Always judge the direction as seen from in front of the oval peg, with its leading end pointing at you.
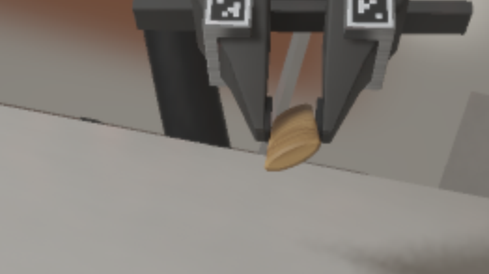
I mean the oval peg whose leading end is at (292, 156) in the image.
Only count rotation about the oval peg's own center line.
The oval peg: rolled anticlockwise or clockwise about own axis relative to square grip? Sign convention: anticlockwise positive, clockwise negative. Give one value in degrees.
27
